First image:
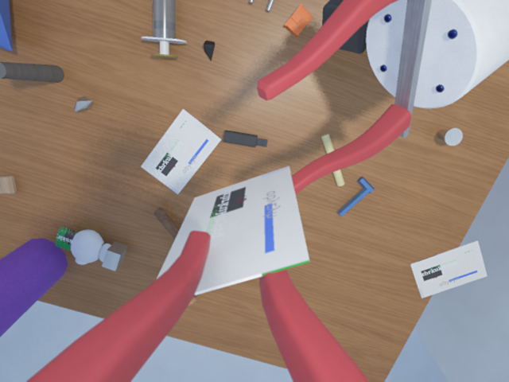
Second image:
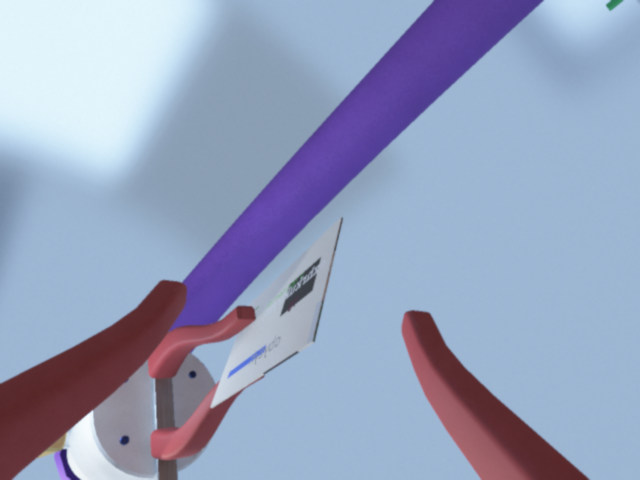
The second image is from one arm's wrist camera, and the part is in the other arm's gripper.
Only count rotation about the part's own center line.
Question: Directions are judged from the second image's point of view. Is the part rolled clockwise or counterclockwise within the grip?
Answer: Clockwise
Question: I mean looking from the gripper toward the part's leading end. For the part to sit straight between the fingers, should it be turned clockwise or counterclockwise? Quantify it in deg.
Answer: 28° clockwise
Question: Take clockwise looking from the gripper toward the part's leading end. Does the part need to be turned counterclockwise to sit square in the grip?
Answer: No
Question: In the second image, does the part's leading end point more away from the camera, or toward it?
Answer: Toward
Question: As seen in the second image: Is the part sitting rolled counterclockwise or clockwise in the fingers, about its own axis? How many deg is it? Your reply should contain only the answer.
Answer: 28° clockwise
